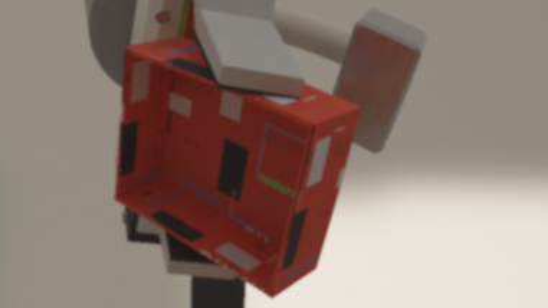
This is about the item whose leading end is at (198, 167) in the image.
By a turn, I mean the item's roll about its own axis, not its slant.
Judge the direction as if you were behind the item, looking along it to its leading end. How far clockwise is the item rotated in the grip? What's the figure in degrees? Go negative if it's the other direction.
9
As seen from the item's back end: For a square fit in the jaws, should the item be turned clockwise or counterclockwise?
counterclockwise
